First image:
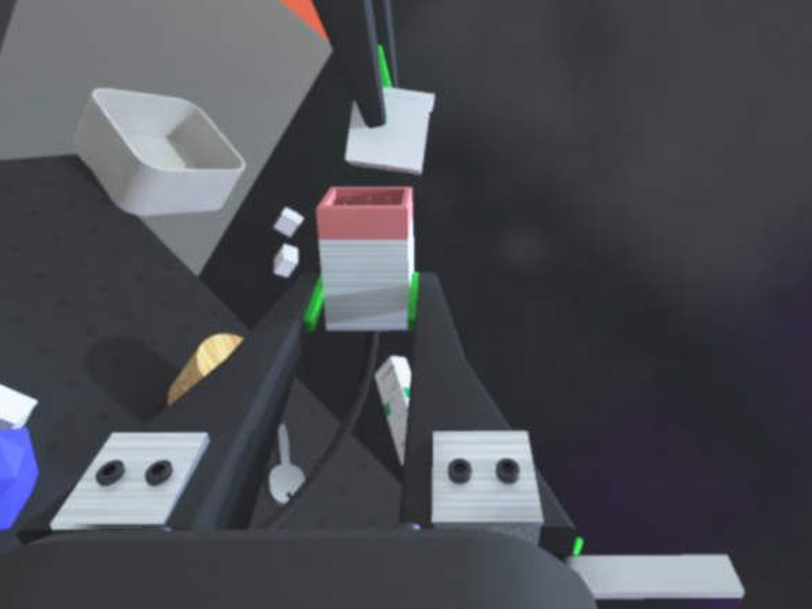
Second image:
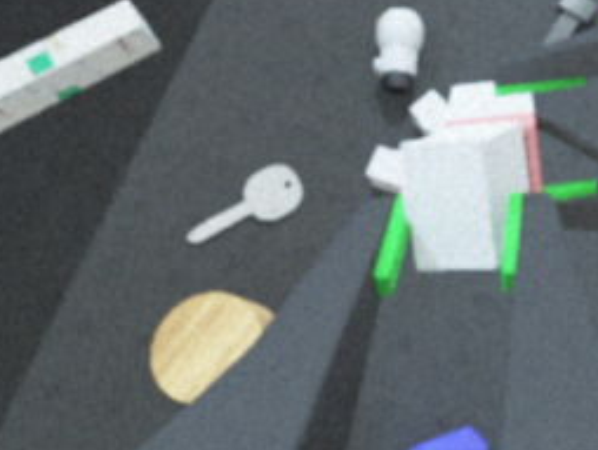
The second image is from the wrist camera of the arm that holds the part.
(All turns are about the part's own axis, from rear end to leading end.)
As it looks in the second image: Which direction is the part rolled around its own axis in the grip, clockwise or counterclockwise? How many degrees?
5° counterclockwise

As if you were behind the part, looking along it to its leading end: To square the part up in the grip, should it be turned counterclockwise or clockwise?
clockwise

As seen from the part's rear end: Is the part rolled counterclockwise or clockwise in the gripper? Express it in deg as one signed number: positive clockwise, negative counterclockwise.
-5
